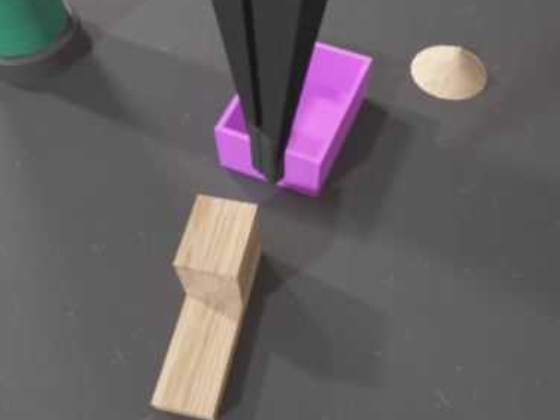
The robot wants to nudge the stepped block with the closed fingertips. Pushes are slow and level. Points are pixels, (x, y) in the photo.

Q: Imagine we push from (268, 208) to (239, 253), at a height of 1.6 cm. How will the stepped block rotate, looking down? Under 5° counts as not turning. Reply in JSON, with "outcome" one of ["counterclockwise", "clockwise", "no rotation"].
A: {"outcome": "no rotation"}
